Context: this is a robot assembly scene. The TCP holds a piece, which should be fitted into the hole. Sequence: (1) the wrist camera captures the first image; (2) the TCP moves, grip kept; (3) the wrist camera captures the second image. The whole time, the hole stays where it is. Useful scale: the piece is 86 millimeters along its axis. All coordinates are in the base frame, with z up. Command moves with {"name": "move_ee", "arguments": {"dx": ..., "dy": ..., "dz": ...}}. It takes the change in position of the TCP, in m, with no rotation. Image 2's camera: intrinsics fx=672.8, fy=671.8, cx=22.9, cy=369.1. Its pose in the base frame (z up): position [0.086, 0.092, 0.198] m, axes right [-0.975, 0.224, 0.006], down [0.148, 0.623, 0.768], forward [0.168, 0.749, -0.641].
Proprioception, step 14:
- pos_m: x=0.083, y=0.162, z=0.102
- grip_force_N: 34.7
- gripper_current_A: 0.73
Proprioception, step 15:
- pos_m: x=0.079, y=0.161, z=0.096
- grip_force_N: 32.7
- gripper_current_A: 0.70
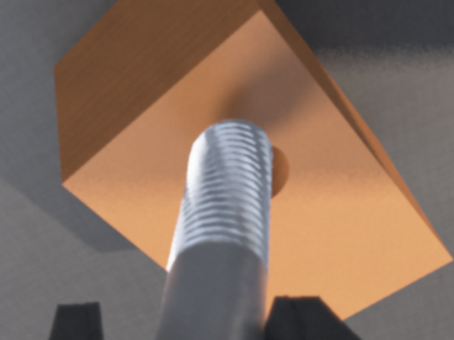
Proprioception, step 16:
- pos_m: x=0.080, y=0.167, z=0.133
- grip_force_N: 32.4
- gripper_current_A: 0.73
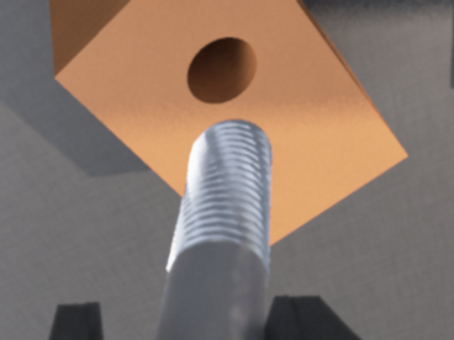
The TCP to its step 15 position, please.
{"name": "move_ee", "arguments": {"dx": -0.001, "dy": -0.006, "dz": -0.037}}
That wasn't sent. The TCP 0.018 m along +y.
{"name": "move_ee", "arguments": {"dx": 0.000, "dy": 0.018, "dz": 0.000}}
